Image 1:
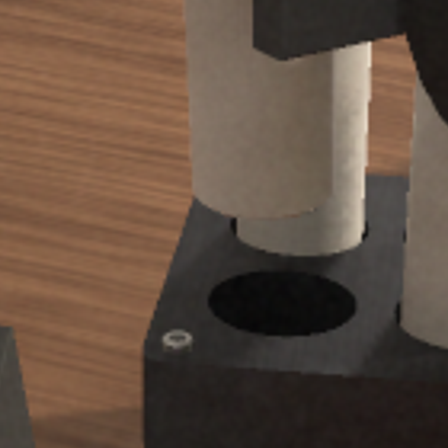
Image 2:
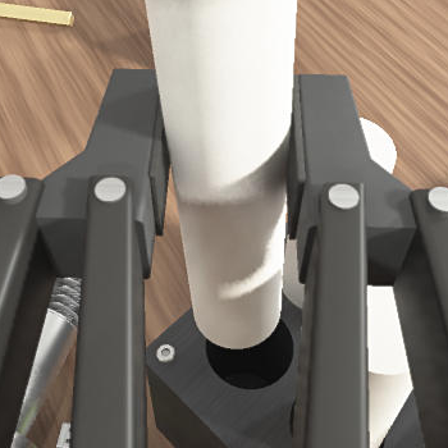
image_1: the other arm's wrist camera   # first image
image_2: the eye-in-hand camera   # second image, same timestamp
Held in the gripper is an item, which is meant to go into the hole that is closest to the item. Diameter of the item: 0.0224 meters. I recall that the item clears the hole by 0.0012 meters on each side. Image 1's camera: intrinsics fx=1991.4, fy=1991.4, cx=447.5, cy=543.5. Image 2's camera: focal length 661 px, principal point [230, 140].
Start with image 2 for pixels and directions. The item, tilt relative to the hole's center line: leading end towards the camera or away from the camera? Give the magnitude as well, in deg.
away, 1°

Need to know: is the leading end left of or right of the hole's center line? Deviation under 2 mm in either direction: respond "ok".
left

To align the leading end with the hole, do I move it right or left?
right

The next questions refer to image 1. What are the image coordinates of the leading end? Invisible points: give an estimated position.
[263, 192]

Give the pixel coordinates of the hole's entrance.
[282, 302]

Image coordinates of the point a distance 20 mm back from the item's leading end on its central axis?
[260, 72]

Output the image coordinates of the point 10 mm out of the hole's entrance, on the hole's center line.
[284, 247]

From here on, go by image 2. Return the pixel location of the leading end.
[237, 309]

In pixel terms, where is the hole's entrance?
[249, 345]

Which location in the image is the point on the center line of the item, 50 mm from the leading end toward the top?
[230, 190]

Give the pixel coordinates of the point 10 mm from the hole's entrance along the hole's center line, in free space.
[251, 329]

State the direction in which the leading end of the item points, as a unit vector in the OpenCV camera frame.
[0.03, 0.67, 0.74]

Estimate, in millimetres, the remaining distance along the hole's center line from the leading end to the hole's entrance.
20 mm

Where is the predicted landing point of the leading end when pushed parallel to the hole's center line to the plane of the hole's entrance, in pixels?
[234, 344]

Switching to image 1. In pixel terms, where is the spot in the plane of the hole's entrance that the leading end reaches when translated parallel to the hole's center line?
[261, 307]
